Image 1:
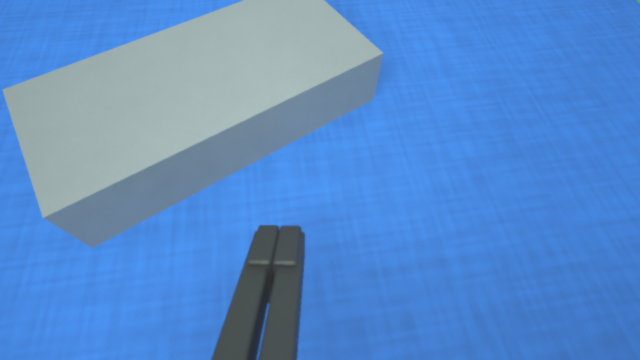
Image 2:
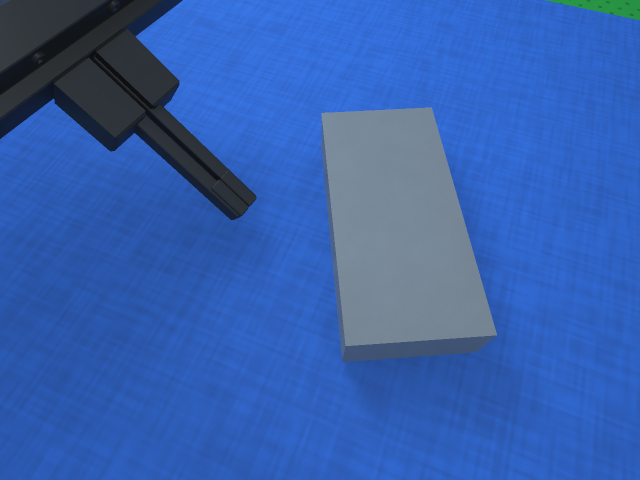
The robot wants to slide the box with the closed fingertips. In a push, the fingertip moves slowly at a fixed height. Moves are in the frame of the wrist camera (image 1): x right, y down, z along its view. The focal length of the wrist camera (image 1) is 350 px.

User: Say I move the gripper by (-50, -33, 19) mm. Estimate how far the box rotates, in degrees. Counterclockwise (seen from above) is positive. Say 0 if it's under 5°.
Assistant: -23
